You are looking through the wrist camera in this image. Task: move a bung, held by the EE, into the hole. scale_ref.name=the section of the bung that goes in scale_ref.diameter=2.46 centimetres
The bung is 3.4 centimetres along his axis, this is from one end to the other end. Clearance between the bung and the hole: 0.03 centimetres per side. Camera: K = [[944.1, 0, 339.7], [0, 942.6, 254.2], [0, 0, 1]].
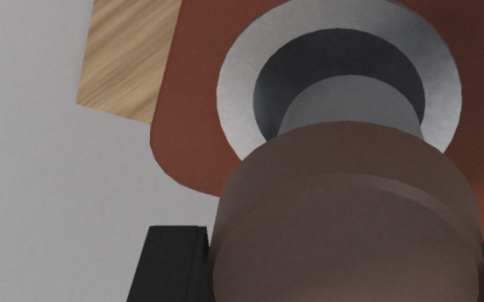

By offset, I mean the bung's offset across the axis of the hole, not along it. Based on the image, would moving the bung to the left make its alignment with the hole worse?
No
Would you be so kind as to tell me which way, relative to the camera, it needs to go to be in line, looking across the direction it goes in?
Toward the camera
